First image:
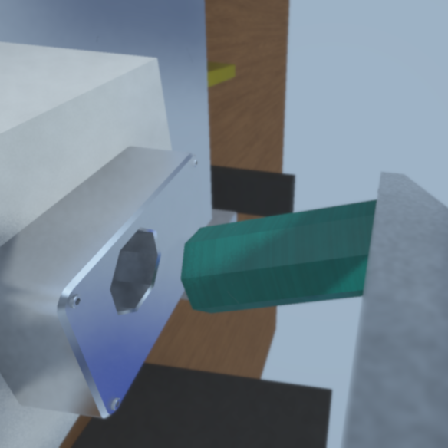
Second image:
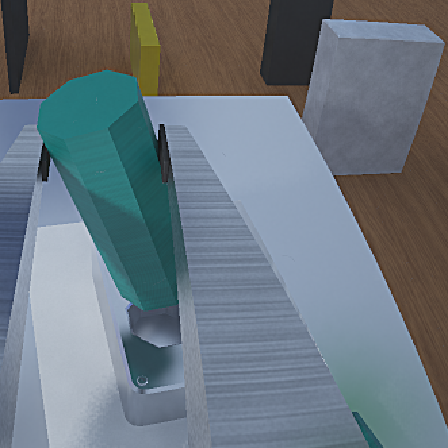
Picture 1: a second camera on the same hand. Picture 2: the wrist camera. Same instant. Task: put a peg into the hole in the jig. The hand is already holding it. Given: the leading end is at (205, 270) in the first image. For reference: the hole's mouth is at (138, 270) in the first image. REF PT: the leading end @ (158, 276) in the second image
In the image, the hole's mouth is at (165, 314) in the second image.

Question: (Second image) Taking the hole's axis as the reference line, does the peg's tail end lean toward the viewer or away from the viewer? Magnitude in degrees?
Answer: toward, 6°

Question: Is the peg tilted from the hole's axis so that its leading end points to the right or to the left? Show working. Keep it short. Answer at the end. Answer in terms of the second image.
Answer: Leading end at (158, 276)
50 mm back along its center line: (123, 191)
If it were straight, that would be at (169, 182)
The difference has a component of 43.7 px to the left
At about 2.92 px/mm, that's 43.7 / 2.92 = 15.0 mm
Its tail end leans asin(15.0 / 50) = 17° that way, so its leading end points to the right
Answer: right

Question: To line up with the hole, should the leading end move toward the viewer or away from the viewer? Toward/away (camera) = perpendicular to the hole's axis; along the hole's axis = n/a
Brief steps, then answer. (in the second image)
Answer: The second image: leading end at (158, 276), hole at (165, 314)
The first image: leading end at (205, 270), hole at (138, 270)
Let g be the gap along the axis, d the offset away from the second image's camera, and s the offset to the right in the second image
s ≈ -5.1 mm
In the second image it looks 15.0 mm out along the axis: 0.59 g + 0.8 d + 0.01 s = 15.0
In the first image it looks 23.6 mm out along the axis: 0.89 g + 0.41 d + 0.21 s = 23.6
Solving: g = 28.9 mm, d = -2.5 mm
Answer: away
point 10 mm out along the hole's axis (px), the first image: (162, 273)
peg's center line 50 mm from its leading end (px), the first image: (327, 253)
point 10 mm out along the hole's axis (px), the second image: (167, 301)
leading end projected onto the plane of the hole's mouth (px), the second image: (152, 318)
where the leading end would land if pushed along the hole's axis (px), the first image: (134, 260)

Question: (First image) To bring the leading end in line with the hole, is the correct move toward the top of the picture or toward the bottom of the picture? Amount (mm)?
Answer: down, 3.3 mm
